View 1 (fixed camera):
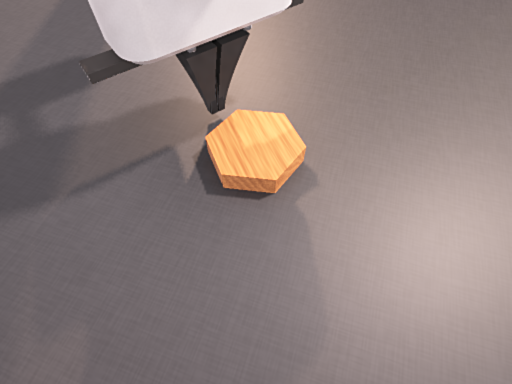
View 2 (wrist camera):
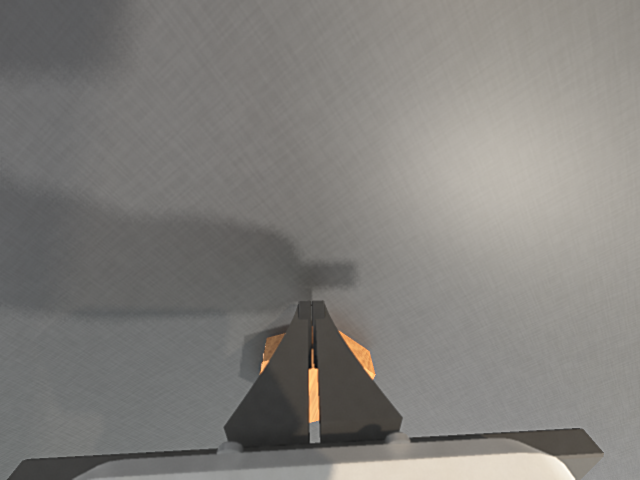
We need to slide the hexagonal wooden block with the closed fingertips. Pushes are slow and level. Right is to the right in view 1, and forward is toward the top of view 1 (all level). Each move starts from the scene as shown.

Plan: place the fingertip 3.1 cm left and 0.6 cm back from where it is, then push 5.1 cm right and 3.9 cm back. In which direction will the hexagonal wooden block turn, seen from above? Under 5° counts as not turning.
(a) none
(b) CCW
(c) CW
b

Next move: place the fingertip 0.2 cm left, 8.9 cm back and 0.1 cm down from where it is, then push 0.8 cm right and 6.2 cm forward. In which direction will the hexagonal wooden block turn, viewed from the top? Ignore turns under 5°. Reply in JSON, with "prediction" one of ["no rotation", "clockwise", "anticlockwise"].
{"prediction": "clockwise"}

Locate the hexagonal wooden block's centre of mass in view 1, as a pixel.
[255, 149]

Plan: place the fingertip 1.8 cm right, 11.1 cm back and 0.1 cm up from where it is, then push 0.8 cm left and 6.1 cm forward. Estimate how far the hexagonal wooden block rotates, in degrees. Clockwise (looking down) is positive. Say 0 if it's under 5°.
21

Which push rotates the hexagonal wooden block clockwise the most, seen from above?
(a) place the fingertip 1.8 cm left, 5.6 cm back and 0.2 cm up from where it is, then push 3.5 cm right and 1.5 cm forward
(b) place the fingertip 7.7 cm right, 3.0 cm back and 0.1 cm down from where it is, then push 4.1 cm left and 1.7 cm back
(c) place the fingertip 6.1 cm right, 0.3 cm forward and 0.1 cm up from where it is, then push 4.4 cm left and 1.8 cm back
(b)

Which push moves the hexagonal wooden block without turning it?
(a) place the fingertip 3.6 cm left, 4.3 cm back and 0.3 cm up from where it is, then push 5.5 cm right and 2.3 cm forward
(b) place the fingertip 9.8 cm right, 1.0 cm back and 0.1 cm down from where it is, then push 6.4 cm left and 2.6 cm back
(b)

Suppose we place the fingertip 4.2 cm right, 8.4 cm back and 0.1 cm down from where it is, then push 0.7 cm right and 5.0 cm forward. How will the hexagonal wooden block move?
It slides, and turns counterclockwise by about 35° (seen from above).

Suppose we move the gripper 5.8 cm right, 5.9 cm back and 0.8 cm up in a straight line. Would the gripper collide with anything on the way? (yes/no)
yes

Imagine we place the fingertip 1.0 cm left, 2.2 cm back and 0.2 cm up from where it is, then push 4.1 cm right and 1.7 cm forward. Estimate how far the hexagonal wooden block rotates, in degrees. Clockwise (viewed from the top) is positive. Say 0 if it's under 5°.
21

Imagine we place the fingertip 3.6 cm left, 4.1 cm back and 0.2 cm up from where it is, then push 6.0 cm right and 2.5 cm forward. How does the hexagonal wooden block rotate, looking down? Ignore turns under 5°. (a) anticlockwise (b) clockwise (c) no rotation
b

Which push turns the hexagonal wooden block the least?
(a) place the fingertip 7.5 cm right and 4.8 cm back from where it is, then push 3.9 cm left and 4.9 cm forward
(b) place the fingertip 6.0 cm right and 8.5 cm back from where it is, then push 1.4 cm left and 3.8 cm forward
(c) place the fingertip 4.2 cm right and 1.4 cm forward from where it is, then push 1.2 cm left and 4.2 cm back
(c)
